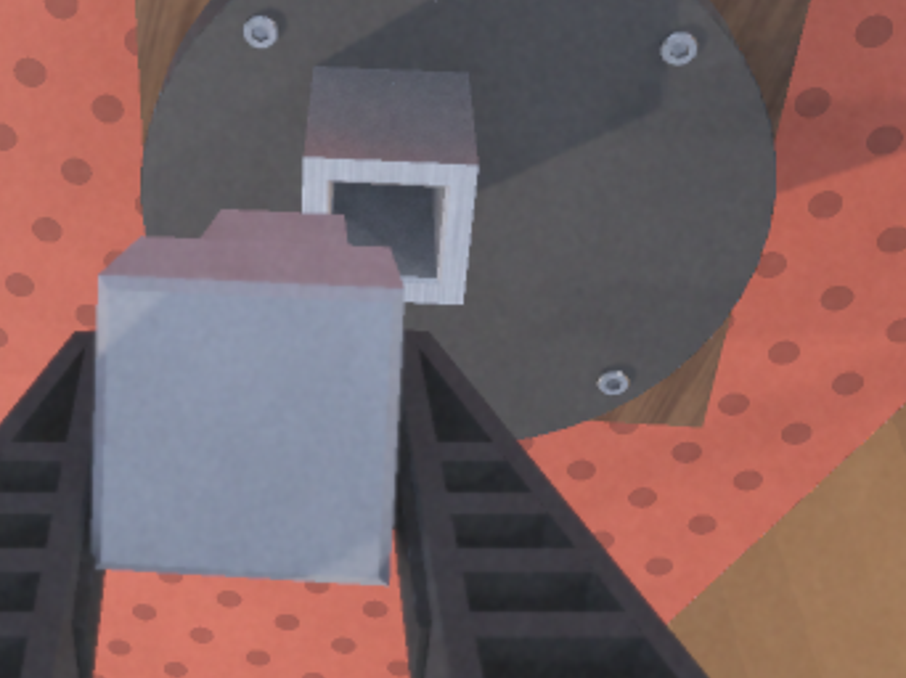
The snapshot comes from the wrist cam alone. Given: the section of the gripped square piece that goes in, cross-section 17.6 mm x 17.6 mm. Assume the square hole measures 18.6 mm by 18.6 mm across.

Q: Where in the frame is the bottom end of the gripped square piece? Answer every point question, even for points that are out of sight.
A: (280, 271)
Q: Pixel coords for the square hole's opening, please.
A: (385, 233)
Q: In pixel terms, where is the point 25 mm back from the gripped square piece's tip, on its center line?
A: (273, 301)
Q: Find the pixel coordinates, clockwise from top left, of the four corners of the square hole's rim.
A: (332, 183), (445, 189), (436, 281), (328, 275)
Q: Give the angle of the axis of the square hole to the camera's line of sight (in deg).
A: 34
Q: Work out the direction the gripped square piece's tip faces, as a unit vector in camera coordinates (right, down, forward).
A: [0.06, -0.10, 0.99]
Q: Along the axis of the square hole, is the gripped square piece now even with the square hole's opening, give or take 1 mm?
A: no
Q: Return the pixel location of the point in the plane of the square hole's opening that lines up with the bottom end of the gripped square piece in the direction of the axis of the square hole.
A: (293, 168)
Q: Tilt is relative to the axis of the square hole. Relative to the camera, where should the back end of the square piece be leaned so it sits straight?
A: Away from the camera
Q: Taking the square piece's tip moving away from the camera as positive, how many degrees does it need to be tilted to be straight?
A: -27°
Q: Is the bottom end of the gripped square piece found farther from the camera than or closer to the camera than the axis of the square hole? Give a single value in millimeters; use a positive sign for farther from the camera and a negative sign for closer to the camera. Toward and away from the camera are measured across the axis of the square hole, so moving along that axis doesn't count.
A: -12
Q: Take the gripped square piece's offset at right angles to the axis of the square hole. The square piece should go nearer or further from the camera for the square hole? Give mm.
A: Further, 12 mm.
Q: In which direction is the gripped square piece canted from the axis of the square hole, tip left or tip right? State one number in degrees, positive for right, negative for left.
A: -1
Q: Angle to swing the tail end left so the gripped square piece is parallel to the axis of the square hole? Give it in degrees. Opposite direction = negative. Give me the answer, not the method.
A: 1
